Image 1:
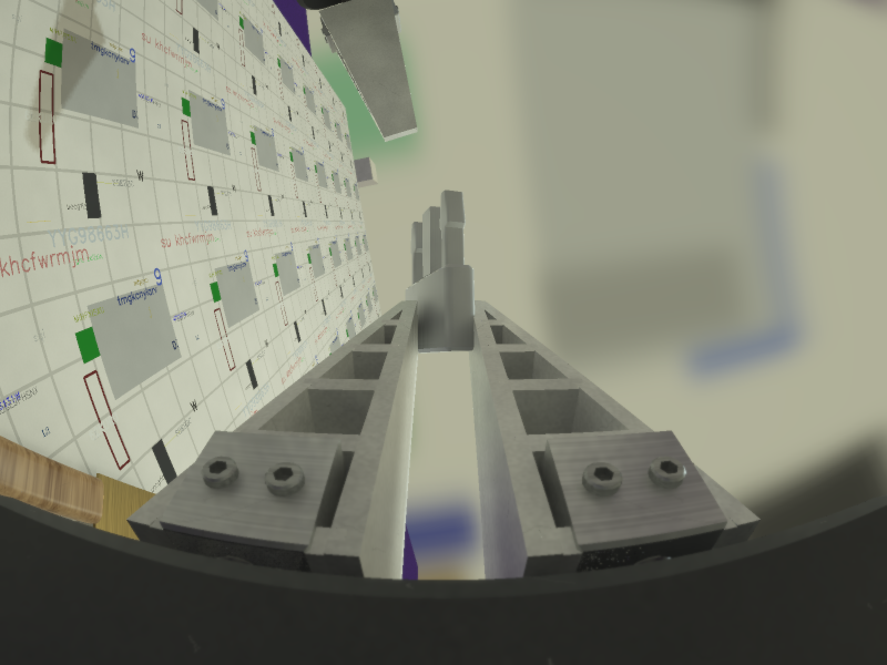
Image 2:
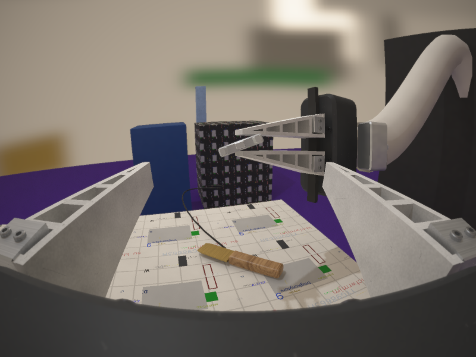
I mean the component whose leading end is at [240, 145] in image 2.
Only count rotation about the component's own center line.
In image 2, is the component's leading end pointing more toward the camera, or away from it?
Toward
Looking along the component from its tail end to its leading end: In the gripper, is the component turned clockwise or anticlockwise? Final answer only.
Clockwise
